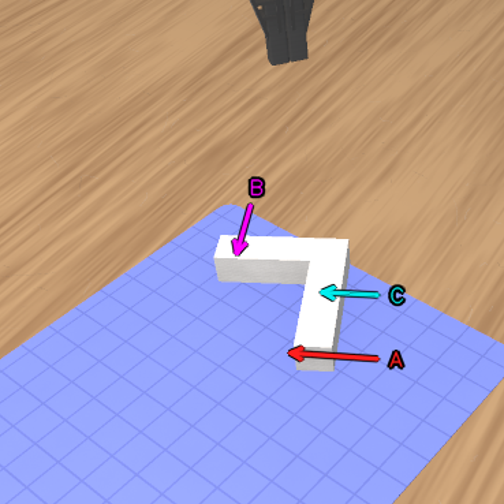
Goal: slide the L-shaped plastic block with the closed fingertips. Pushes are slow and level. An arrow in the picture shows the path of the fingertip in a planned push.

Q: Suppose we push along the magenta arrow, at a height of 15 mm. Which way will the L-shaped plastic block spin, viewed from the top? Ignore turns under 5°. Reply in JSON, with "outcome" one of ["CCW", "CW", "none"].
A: {"outcome": "CCW"}
